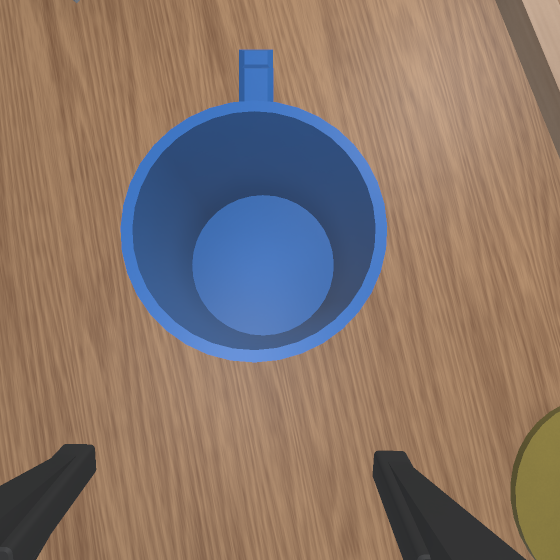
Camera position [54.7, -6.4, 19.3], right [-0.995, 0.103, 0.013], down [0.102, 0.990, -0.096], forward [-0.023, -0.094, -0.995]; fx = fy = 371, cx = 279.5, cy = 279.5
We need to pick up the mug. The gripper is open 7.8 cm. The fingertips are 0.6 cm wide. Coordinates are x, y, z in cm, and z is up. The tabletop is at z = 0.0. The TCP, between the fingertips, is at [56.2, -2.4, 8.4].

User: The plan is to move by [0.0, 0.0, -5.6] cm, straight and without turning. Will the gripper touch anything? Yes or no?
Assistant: No
